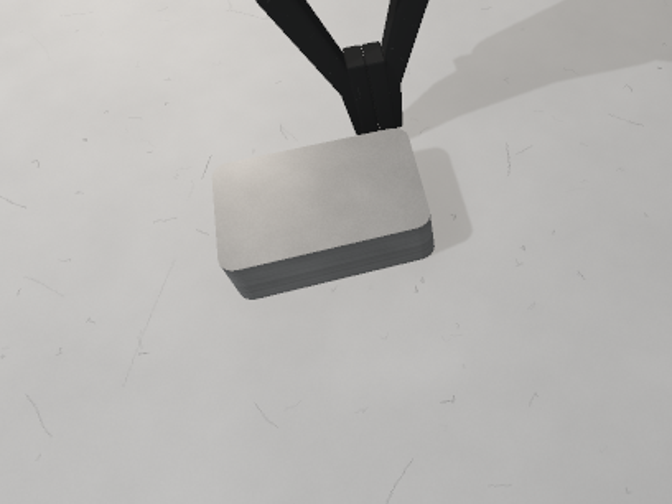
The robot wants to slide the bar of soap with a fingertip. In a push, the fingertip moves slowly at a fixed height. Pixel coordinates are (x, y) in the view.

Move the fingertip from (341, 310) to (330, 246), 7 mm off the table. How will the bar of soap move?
It slides along with almost no turn.
